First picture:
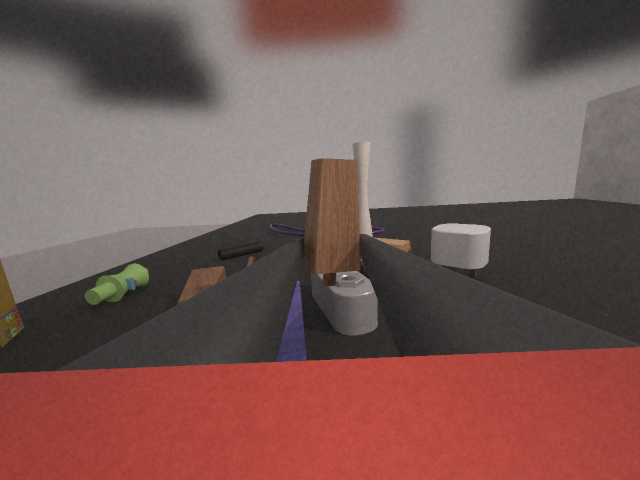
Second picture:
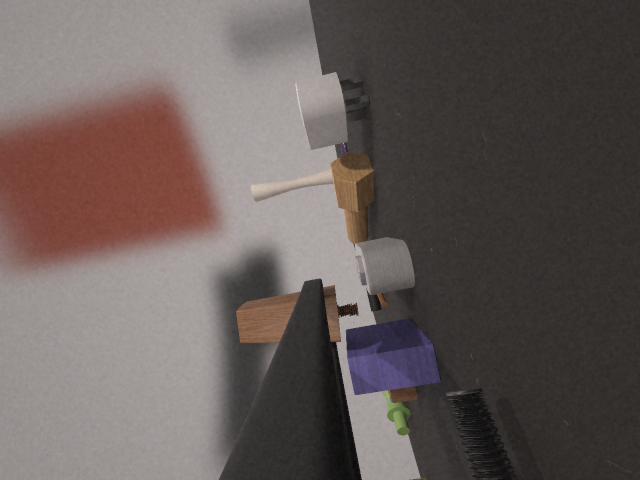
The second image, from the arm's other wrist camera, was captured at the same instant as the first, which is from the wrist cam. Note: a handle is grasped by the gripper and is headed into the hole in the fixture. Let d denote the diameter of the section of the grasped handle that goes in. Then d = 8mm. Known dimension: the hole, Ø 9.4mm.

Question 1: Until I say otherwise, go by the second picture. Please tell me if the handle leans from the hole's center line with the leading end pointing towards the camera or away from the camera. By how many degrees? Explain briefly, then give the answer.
If it were straight, the handle would be seen about 89° from end-on
It's seen about 86° from end-on
Its rear end leans 89 - 86 = 3° towards the camera, so its leading end points away from the camera
Answer: away, 3°

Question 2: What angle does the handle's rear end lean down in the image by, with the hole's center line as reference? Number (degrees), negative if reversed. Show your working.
Leading end at (357, 309)
50 mm back along its center line: (274, 318)
If it were straight, that would be at (275, 323)
The difference has a component of 6.3 px up in the image
At about 1.72 px/mm, that's 6.3 / 1.72 = 3.7 mm
Its rear end leans asin(3.7 / 50) = 4° that way, so its leading end points down in the image
Answer: -4

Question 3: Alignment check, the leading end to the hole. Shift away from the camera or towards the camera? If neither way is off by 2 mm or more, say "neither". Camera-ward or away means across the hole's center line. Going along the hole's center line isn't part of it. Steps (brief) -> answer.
The second picture: leading end at (357, 309), hole at (358, 270)
The first picture: leading end at (329, 283), hole at (348, 277)
Let g be the gap along the axis, d the offset away from the second picture's camera, and s the offset downward in the second picture
s ≈ 23.0 mm
In the second picture it looks 5.1 mm out along the axis: 1.0 g + 0.04 d = 5.1
In the first picture it looks -11.1 mm across the axis (right is positive): -0.58 d - 0.81 s = -11.1
Solving: g = 5.6 mm, d = -13.0 mm
Answer: away
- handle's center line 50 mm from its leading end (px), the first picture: (332, 196)
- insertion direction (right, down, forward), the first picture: [0.07, 0.97, 0.22]
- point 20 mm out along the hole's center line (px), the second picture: (328, 276)
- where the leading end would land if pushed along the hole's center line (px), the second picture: (367, 307)
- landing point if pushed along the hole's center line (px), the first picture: (330, 292)
